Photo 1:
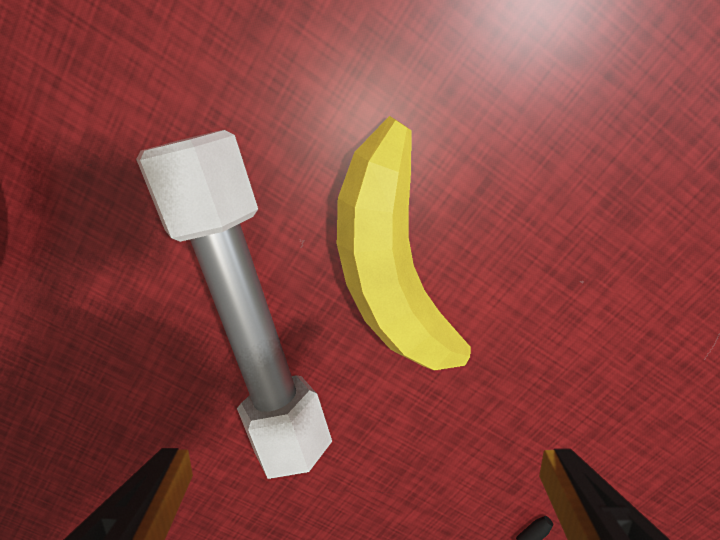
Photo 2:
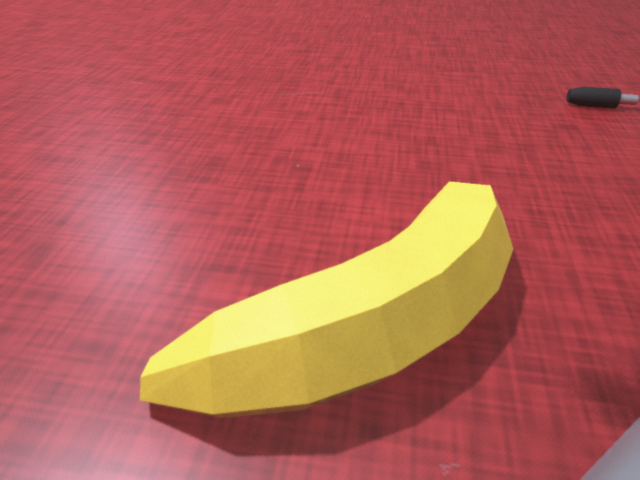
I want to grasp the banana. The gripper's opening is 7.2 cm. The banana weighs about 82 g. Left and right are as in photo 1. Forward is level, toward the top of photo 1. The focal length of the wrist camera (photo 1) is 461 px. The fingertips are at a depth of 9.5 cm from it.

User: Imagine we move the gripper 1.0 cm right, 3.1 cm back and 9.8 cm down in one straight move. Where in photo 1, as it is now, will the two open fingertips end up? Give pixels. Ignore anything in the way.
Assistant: [303, 342] and [472, 342]

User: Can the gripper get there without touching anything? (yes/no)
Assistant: yes
